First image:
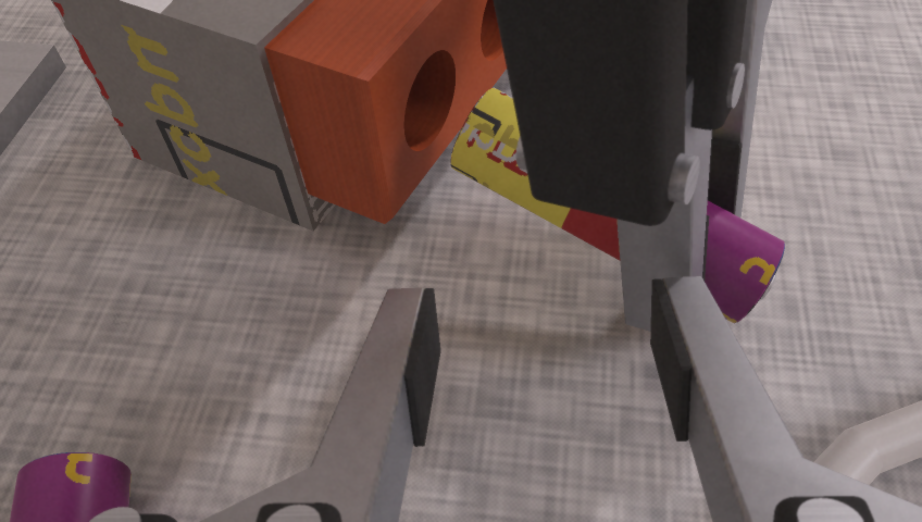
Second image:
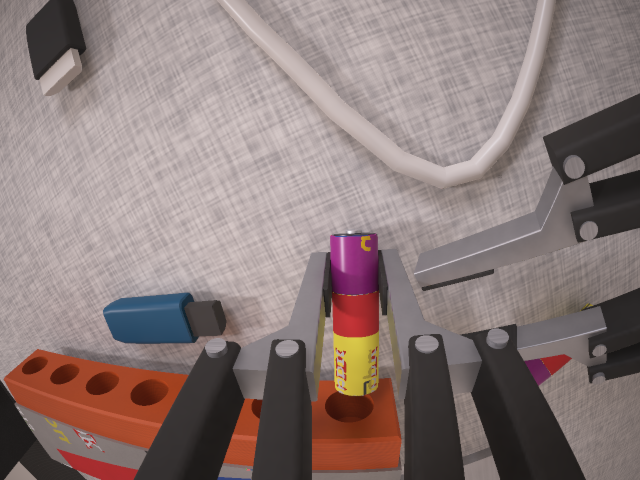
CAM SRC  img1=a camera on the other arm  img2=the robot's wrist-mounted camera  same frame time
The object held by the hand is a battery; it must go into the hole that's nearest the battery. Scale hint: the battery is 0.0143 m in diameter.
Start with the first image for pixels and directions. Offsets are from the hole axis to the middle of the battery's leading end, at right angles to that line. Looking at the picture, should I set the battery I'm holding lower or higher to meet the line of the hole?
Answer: higher
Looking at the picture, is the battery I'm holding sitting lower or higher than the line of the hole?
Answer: lower
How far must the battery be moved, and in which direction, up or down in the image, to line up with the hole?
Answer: 2 mm up
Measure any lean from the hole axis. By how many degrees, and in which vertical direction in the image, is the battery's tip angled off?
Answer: 10° up
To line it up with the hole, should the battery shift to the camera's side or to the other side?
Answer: the other side
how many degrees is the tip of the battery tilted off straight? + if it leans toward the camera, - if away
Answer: +9°
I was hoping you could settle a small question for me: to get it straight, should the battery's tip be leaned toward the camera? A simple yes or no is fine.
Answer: No
